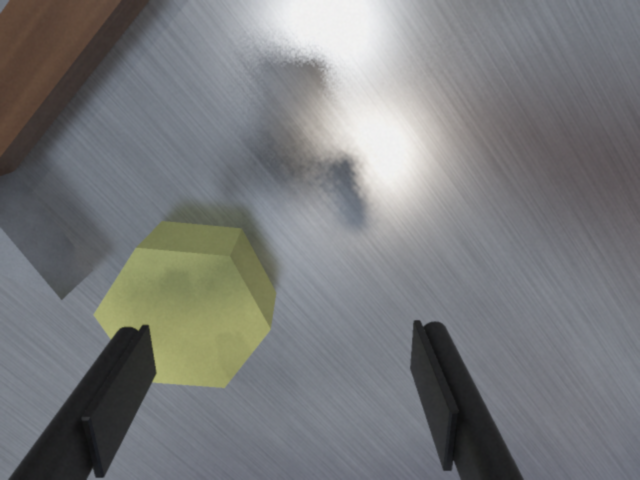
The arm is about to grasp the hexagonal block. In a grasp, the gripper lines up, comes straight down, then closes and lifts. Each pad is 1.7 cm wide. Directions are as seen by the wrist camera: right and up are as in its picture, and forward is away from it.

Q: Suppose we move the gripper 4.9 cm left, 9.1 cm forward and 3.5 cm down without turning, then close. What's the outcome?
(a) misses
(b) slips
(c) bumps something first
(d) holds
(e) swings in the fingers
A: b

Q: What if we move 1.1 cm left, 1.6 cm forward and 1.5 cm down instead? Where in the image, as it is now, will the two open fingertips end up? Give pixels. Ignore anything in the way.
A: (138, 383) and (370, 379)

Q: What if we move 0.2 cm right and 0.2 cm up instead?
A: (159, 341) and (417, 337)
